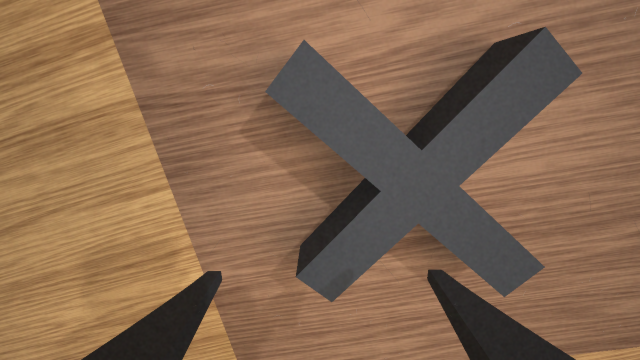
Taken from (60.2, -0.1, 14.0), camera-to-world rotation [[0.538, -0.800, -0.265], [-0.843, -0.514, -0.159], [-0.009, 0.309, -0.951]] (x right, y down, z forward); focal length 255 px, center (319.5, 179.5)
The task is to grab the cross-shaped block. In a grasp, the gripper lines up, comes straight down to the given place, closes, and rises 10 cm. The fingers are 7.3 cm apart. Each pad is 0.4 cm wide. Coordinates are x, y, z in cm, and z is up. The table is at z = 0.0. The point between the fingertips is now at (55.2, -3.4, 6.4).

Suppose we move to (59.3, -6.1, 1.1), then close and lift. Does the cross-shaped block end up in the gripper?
Yes

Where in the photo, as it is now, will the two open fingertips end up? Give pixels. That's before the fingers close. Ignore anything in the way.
(338, 177) and (477, 176)

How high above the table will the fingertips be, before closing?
1.1 cm

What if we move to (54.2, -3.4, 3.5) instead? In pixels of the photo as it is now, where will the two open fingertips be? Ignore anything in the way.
(234, 249) and (388, 248)

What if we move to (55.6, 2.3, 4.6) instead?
(109, 170) and (298, 168)
